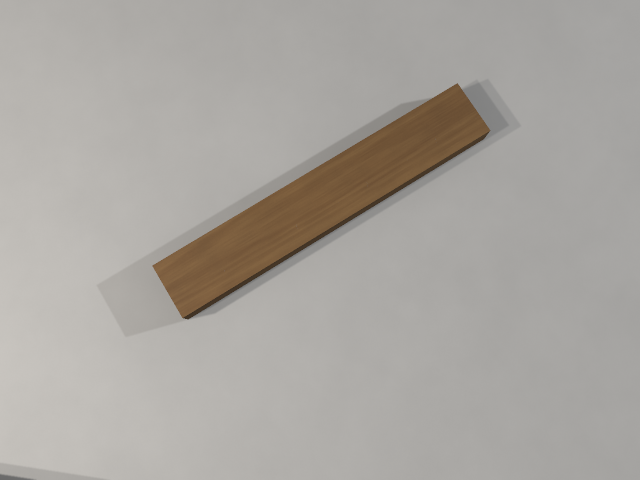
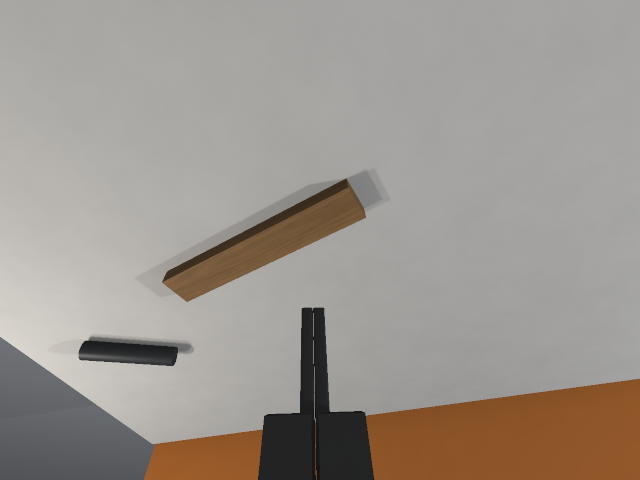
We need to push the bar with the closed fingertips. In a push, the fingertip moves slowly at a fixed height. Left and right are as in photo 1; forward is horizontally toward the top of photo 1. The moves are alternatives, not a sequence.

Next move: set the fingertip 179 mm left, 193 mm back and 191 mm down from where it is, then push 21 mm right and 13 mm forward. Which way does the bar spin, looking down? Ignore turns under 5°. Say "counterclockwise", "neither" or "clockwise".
neither

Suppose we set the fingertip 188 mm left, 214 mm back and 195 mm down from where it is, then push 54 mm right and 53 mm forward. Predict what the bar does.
It slides along with almost no turn.

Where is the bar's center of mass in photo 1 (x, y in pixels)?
(324, 200)

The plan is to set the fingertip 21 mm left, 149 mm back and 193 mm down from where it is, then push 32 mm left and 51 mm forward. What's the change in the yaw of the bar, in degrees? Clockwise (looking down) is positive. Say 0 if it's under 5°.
-20

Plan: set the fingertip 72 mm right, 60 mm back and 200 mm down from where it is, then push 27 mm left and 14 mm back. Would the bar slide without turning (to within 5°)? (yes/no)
yes

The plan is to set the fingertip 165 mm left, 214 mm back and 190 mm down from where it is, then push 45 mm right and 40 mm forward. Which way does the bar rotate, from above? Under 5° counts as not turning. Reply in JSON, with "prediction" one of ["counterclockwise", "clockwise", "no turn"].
{"prediction": "no turn"}

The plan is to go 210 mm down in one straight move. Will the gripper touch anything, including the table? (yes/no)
yes
